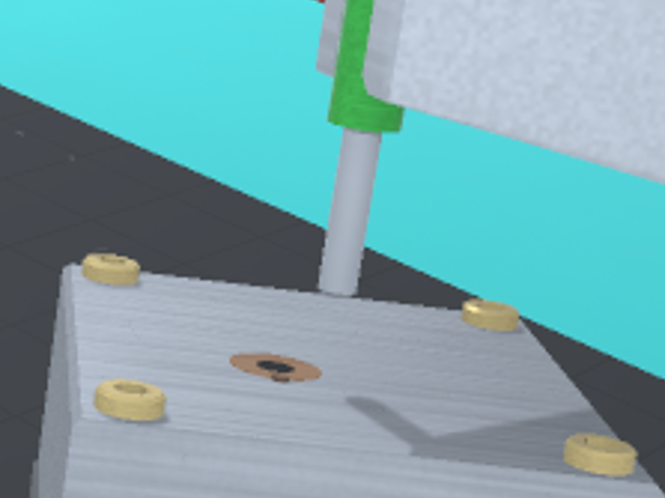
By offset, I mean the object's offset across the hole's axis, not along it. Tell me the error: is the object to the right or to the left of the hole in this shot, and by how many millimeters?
To the right, 5.1 millimeters
